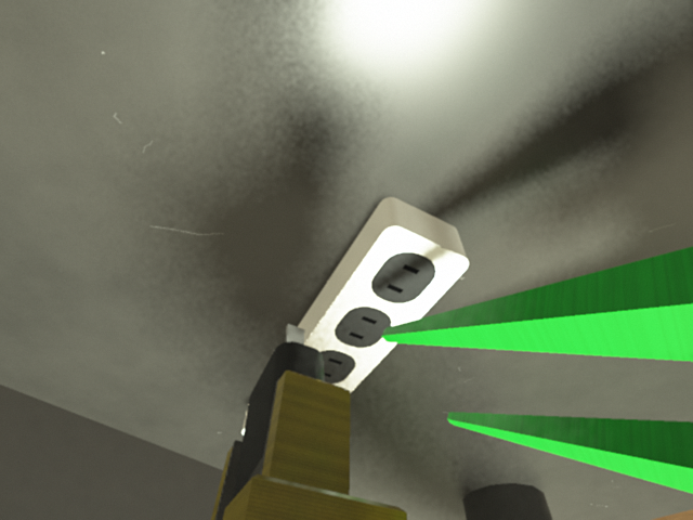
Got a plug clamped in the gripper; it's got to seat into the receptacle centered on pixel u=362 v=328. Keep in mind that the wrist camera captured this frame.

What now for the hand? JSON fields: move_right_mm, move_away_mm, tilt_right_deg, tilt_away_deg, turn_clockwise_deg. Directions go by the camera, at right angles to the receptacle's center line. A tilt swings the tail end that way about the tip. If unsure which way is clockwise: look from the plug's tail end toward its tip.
{"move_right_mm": 30.3, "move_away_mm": 32.6, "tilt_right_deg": -5, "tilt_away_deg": 11, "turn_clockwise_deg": 0}
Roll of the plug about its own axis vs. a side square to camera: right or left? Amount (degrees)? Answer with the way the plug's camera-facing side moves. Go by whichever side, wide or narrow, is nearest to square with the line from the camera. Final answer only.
right, 20°
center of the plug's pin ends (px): (288,340)
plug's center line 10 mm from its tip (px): (287,359)
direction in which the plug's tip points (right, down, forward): [-0.09, -0.47, 0.88]
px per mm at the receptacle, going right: 2.1
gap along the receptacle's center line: 37.0 mm
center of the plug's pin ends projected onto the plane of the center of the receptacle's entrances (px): (299,273)
